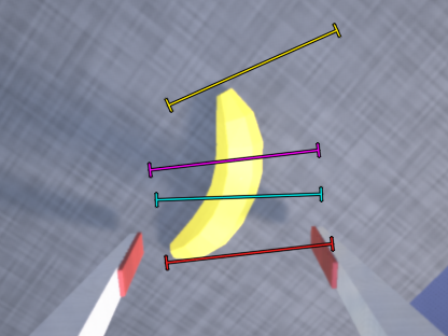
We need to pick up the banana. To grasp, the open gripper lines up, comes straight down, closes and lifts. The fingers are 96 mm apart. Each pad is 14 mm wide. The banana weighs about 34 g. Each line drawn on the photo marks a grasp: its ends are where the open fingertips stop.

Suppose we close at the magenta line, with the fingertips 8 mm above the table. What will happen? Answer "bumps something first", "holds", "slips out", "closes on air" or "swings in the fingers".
holds
